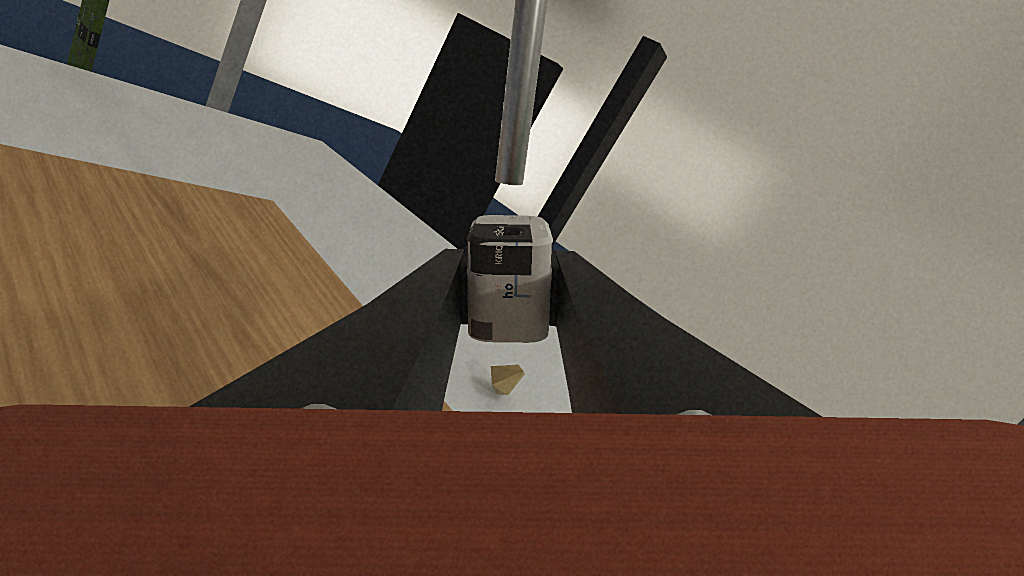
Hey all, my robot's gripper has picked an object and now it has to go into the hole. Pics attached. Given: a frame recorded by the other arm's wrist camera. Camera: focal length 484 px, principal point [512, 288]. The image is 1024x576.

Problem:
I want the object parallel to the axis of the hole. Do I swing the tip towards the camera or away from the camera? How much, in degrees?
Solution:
2° towards

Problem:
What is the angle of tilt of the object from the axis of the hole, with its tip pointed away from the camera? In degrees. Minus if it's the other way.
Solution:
2

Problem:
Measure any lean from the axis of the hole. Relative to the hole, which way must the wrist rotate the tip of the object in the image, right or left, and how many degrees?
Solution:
Right, 6 degrees

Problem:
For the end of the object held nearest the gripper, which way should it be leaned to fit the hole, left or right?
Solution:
left

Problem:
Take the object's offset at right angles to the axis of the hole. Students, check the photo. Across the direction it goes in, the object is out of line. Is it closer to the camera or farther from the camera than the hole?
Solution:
Farther

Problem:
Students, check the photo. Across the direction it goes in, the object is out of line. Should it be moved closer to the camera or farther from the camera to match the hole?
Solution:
Closer

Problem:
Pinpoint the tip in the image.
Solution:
[509, 182]

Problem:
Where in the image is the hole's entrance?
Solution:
[508, 231]

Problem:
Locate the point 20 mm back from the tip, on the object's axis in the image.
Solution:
[519, 97]

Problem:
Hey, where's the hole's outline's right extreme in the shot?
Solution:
[523, 231]

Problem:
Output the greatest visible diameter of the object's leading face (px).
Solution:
28

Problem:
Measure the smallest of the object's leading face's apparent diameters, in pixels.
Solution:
5

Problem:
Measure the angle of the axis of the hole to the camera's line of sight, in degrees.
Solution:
76

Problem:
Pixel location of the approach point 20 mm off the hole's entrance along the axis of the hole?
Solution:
[509, 149]

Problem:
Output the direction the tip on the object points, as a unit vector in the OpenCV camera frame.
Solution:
[-0.13, 0.92, 0.37]

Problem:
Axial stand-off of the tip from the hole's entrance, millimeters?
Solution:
12 mm

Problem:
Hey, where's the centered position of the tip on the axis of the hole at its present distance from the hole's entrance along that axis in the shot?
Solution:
[509, 183]

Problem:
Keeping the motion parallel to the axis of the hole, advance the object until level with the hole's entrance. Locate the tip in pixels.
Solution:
[508, 228]
